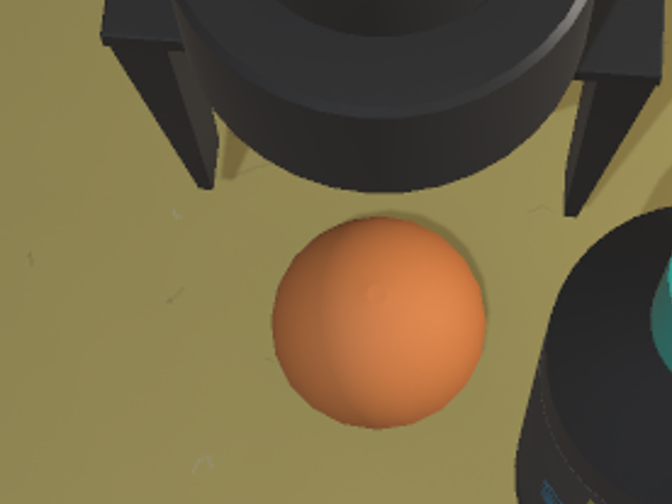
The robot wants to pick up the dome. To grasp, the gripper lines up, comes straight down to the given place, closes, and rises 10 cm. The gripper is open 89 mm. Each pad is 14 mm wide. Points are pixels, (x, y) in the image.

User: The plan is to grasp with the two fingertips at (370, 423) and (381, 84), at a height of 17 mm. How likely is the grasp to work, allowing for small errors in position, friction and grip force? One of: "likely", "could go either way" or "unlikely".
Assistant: could go either way
